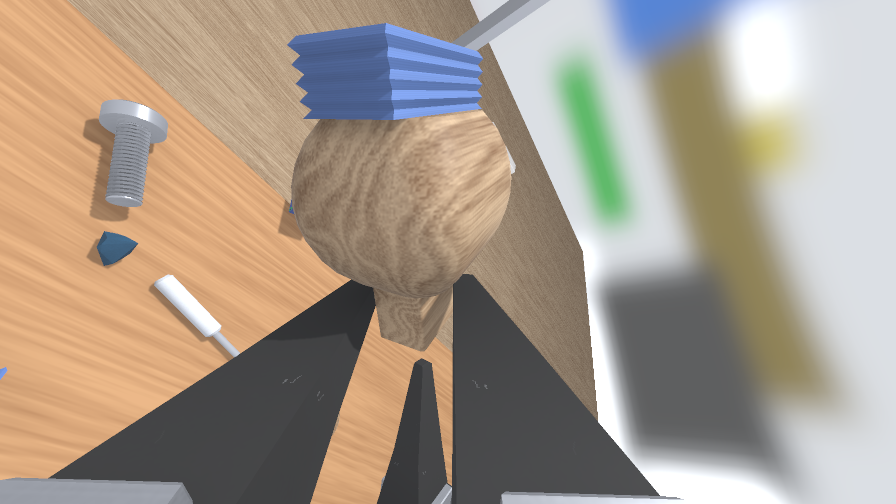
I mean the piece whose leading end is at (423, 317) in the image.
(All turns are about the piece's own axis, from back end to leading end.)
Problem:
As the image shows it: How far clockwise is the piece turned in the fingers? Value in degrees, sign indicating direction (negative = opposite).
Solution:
25
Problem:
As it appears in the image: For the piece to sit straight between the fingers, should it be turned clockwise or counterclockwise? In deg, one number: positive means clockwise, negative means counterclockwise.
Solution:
-25
